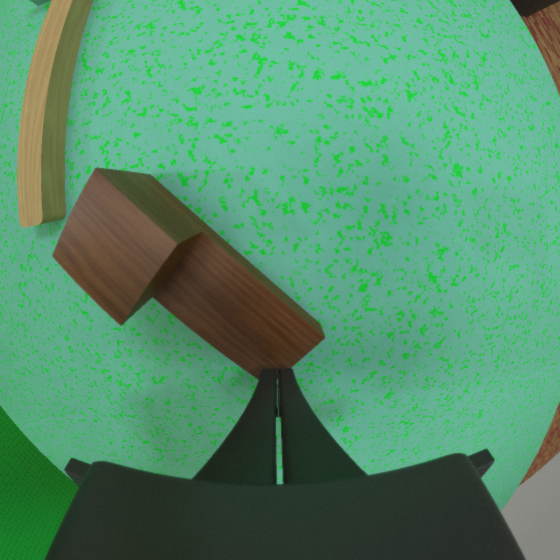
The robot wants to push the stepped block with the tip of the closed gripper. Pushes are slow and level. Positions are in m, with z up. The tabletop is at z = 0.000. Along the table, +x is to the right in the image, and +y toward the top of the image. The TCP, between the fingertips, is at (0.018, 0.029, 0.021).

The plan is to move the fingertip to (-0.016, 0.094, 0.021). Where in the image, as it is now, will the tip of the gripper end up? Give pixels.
(182, 223)

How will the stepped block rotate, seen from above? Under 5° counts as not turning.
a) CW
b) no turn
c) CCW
c

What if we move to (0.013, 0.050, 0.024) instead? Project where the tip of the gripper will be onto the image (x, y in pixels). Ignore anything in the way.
(264, 336)

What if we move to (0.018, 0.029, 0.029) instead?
(277, 384)
